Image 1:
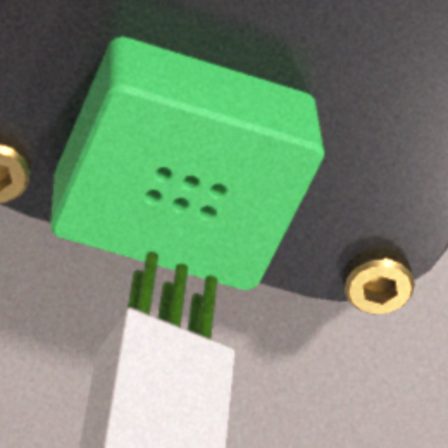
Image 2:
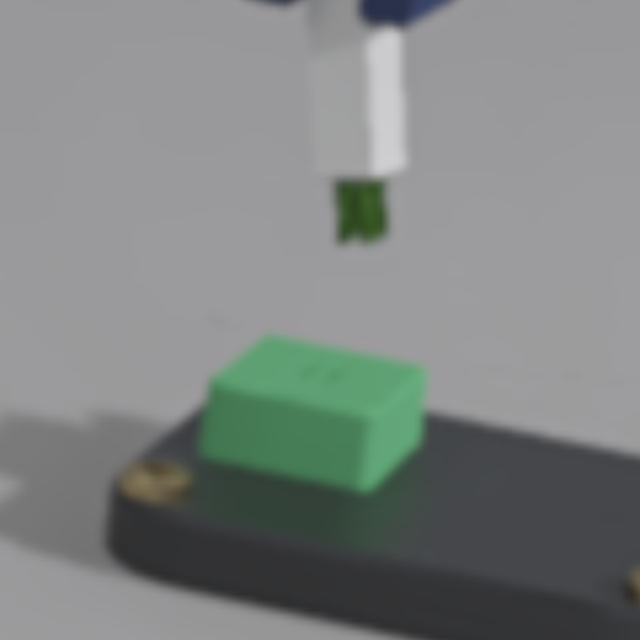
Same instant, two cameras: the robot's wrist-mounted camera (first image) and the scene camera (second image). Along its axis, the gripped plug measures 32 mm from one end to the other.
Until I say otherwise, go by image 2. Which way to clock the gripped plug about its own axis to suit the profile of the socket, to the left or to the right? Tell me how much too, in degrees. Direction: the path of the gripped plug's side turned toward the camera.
right, 4°
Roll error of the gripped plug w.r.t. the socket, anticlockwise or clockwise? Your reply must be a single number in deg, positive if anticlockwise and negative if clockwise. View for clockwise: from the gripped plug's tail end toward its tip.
-4
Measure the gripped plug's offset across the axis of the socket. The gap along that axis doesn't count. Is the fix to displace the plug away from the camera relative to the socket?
No
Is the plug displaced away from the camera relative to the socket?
Yes
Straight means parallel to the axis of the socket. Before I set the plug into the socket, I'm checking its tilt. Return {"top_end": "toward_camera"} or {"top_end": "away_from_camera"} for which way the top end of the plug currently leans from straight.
{"top_end": "away_from_camera"}
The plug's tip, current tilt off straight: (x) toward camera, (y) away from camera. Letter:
x
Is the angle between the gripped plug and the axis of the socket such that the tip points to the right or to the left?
right
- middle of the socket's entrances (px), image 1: [185, 194]
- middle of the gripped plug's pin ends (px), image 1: [175, 276]
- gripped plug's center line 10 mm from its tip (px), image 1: [159, 387]
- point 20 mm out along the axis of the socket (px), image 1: [192, 367]
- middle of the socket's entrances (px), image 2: [319, 372]
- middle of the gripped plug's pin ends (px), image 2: [362, 241]
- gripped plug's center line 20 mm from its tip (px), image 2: [353, 35]
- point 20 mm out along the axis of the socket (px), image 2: [346, 173]
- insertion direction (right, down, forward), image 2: [-0.12, 0.97, 0.19]
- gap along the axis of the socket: 13.1 mm
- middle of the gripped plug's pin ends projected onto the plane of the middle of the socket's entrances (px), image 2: [345, 371]
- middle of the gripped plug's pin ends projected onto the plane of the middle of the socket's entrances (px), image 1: [172, 169]
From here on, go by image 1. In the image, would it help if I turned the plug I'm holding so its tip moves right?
No
